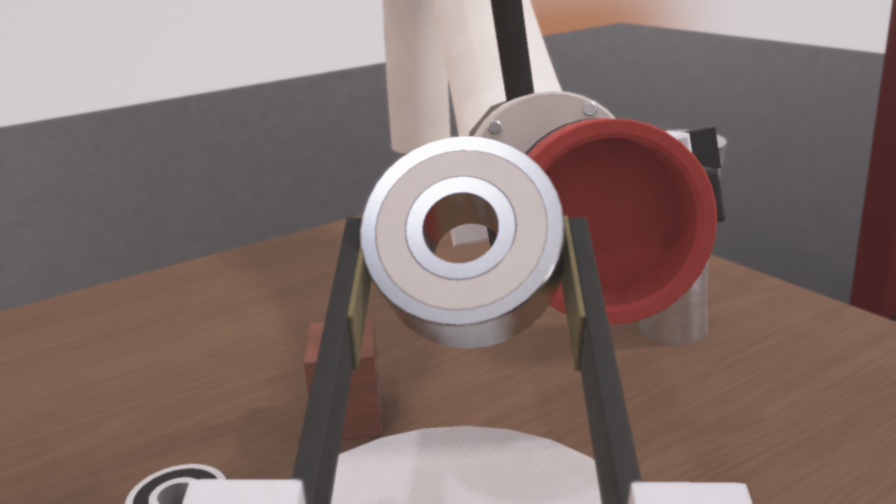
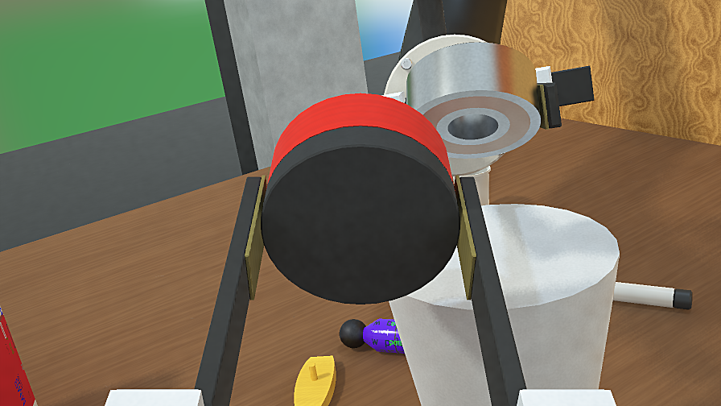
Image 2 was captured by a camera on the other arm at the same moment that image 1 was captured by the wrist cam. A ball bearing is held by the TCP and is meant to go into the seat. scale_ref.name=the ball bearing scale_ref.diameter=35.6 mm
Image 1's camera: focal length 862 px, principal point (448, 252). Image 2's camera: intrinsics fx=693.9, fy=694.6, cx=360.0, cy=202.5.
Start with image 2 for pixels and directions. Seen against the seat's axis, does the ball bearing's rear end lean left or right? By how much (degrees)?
right, 6 degrees

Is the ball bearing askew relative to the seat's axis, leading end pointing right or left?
left

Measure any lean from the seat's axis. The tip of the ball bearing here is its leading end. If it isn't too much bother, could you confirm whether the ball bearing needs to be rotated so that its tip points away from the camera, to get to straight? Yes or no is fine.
No

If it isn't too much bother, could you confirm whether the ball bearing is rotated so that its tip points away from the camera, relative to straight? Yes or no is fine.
Yes

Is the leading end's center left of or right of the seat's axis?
right
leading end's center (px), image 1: (470, 256)
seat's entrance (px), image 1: (612, 223)
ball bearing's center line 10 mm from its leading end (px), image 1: (463, 237)
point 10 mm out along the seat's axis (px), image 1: (621, 230)
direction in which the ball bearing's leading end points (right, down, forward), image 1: [0.14, 0.35, 0.92]
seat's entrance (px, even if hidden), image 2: (360, 173)
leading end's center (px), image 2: (472, 127)
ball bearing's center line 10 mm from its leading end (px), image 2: (471, 95)
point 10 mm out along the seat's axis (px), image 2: (360, 152)
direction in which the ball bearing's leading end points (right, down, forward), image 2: [-0.02, 0.91, -0.41]
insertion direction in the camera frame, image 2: [0.00, 0.57, -0.82]
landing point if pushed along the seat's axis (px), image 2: (483, 166)
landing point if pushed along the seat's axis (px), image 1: (469, 241)
